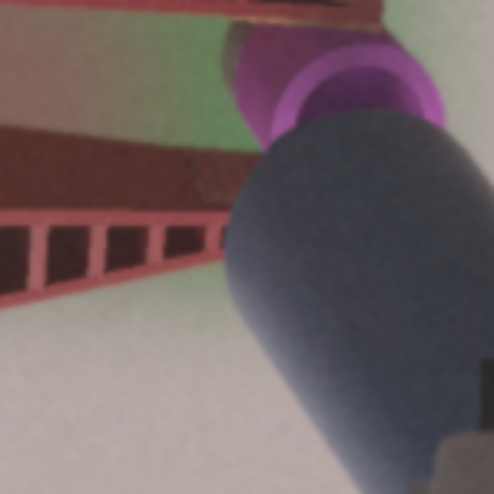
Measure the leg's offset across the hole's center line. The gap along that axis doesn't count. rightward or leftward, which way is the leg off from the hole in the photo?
leftward
